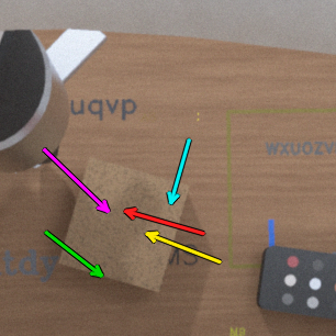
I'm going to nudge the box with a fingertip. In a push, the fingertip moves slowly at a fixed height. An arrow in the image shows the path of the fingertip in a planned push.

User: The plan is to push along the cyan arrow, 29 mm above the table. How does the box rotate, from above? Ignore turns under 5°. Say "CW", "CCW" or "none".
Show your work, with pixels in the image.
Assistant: The push goes from [189, 140] to [171, 202].
In the image, it goes mostly down.
The center of mass is at [126, 226].
The push's line passes right of the center of mass.
Pushing down, right of the center of mass, turns it clockwise.
Answer: CW
